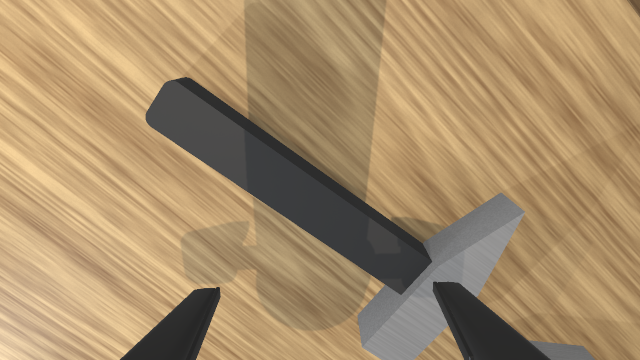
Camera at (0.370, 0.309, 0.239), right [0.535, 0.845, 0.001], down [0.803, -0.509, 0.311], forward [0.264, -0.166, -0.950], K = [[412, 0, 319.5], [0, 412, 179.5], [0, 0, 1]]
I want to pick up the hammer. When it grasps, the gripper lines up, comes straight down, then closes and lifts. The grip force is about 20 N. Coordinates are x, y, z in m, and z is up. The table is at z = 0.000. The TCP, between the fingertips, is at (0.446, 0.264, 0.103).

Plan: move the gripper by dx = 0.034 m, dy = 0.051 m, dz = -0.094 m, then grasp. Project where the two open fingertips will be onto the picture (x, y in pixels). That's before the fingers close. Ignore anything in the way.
(358, 205) and (493, 201)

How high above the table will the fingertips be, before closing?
0.009 m

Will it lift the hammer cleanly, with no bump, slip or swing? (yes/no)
no
